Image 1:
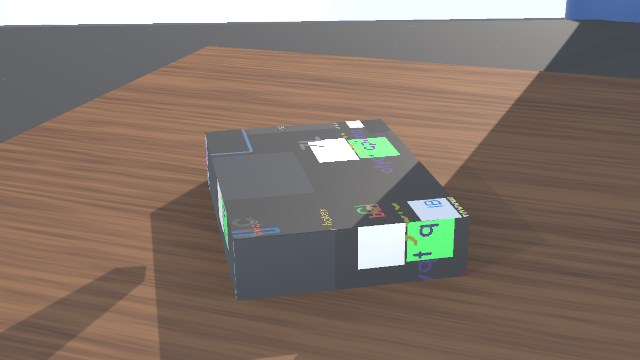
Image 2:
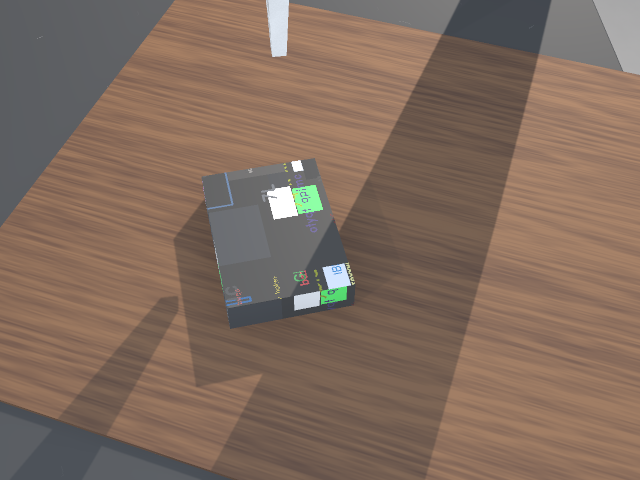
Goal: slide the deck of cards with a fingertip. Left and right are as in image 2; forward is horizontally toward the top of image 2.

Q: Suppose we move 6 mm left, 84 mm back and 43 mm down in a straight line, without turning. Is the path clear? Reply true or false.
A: true
